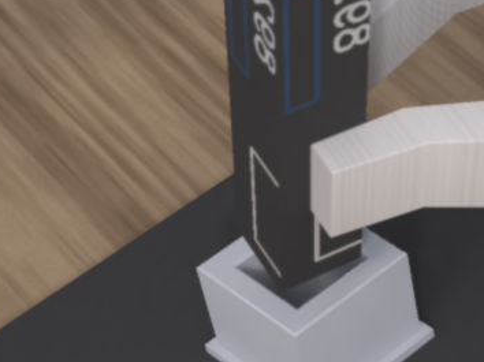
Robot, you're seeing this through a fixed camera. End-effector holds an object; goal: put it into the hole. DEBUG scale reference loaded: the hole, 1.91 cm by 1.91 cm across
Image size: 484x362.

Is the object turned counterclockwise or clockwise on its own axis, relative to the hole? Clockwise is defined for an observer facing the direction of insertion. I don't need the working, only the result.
clockwise

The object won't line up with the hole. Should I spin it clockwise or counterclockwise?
Spin it 13.4° counterclockwise.

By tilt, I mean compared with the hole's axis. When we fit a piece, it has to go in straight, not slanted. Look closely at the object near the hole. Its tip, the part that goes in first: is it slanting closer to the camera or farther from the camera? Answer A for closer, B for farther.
B

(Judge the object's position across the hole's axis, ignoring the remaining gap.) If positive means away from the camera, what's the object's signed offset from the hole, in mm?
-4.9 mm

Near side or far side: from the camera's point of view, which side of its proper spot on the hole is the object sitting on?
Near side

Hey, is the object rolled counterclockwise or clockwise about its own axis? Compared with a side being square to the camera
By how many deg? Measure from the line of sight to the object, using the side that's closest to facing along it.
counterclockwise, 28.4°

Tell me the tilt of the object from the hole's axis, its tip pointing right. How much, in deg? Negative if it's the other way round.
-7.1
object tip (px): (299, 243)
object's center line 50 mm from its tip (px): (297, 73)
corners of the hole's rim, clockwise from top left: (235, 264), (305, 214), (367, 255), (297, 306)
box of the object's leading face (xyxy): [237, 195, 361, 293]
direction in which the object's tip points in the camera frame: [-0.15, 0.56, 0.82]
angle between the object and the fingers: 90.0°
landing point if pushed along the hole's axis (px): (306, 275)
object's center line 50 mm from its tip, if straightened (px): (253, 40)
